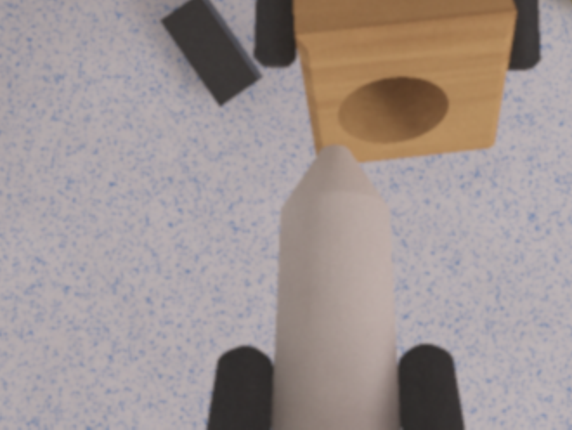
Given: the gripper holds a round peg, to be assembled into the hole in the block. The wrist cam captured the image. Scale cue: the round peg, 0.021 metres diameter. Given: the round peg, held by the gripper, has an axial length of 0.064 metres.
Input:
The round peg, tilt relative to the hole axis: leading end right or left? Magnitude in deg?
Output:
5.1° right

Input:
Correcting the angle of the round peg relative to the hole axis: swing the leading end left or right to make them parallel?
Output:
Left

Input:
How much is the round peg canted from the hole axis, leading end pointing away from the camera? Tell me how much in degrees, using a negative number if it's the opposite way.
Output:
-8.5

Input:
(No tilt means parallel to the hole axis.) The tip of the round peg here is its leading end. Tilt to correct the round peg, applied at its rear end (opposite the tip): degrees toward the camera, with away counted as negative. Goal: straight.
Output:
8.5°

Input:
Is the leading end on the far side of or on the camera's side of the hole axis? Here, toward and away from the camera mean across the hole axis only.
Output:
Camera's side

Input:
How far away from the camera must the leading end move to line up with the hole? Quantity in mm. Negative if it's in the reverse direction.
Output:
6.4

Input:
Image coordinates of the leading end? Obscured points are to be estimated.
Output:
(334, 150)

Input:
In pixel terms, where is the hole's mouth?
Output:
(393, 111)

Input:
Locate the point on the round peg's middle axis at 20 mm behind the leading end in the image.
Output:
(335, 251)

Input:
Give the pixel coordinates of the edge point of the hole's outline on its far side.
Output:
(395, 142)

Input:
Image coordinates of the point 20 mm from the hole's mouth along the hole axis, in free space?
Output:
(407, 192)

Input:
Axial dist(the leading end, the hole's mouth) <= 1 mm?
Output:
No

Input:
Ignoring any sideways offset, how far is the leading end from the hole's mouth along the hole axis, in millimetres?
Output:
12.2 mm

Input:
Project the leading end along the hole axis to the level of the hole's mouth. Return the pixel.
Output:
(330, 102)

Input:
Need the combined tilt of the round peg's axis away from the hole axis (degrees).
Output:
9.9
